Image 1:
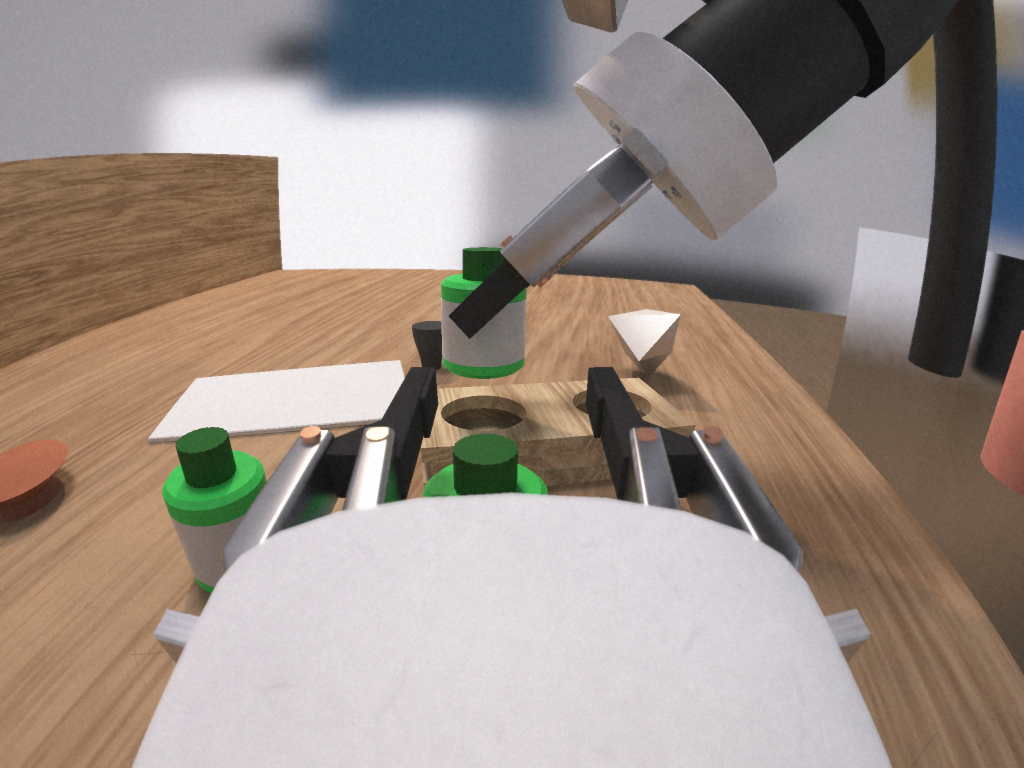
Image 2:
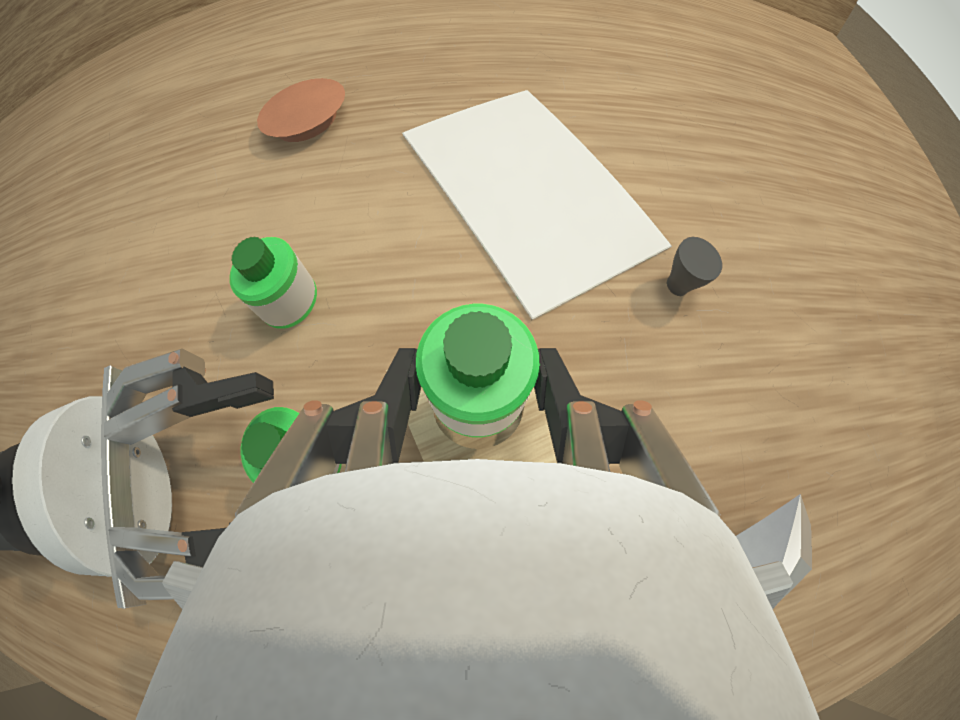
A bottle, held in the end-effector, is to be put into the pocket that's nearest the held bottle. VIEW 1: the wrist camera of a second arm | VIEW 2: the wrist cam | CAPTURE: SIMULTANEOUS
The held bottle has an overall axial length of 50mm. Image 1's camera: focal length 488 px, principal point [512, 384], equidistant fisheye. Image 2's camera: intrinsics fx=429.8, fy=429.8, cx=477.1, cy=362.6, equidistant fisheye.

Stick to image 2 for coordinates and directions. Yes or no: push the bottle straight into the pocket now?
Yes. It's lined up and straight, so guide it straight in.
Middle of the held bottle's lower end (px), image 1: [483, 366]
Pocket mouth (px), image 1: [483, 411]
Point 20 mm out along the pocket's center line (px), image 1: [483, 369]
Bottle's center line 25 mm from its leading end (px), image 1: [483, 309]
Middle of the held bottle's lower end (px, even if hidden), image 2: [477, 390]
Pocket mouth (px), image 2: [478, 402]
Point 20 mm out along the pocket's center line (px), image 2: [478, 391]
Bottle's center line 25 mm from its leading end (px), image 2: [477, 371]
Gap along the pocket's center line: 22 mm
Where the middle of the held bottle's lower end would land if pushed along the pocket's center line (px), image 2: [477, 402]
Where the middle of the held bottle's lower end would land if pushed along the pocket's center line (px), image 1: [483, 412]
